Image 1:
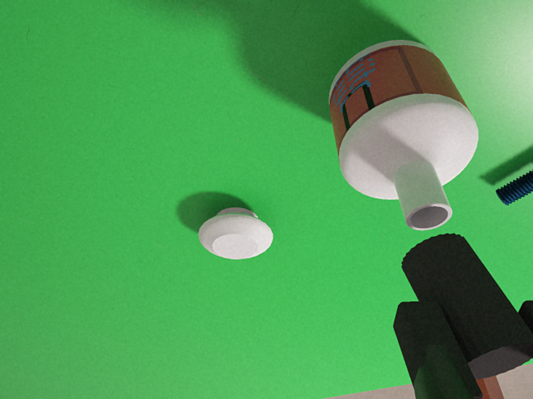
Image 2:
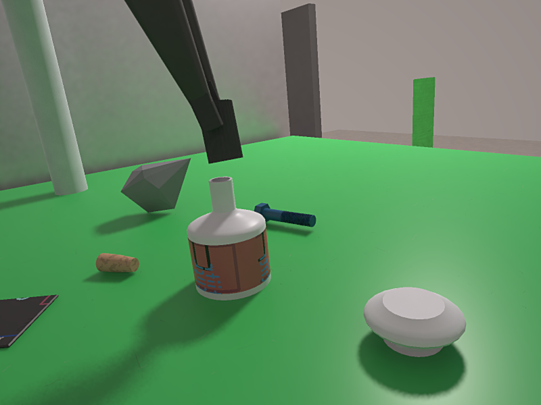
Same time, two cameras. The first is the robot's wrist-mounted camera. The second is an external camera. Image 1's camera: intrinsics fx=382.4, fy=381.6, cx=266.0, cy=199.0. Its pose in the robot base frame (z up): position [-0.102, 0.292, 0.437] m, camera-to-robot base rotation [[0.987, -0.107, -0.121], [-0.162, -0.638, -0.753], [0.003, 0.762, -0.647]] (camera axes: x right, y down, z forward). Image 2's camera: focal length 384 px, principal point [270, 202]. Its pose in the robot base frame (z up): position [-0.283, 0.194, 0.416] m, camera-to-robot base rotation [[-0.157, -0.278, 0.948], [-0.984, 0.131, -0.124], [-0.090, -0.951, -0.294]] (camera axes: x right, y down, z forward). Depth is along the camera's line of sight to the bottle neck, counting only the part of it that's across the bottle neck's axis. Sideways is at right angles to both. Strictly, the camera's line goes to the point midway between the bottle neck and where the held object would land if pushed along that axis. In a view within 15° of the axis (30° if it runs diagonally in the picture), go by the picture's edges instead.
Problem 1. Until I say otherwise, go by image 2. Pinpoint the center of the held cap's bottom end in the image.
[226, 160]

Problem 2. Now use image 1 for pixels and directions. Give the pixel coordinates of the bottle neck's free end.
[428, 217]

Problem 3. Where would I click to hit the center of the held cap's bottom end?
[433, 255]

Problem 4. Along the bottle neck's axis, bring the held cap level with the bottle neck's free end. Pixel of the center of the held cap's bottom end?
[424, 226]

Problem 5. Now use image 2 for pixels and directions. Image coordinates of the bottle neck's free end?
[220, 179]

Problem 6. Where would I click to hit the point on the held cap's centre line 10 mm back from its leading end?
[222, 142]

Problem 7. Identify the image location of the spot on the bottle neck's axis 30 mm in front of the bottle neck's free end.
[213, 126]

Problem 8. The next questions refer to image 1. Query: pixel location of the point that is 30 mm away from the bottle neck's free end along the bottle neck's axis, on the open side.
[461, 312]

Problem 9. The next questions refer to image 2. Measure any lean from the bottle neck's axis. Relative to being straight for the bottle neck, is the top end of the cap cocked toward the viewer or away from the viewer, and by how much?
Away from the viewer, 10°

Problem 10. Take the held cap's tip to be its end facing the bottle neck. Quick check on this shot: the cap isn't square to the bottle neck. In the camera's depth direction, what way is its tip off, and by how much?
Toward the camera, 10°

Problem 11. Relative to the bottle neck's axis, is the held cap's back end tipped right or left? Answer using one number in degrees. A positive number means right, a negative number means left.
-4

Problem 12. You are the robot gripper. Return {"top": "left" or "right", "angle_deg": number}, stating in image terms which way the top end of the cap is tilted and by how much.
{"top": "left", "angle_deg": 4}

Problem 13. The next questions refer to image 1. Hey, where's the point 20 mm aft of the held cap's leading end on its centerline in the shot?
[470, 316]

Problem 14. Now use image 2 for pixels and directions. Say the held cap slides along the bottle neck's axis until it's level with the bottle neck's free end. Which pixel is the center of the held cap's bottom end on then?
[228, 178]

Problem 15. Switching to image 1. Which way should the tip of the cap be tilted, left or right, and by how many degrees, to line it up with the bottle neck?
Right, 11 degrees

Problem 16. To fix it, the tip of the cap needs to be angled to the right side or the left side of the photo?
It needs to be angled to the right side.
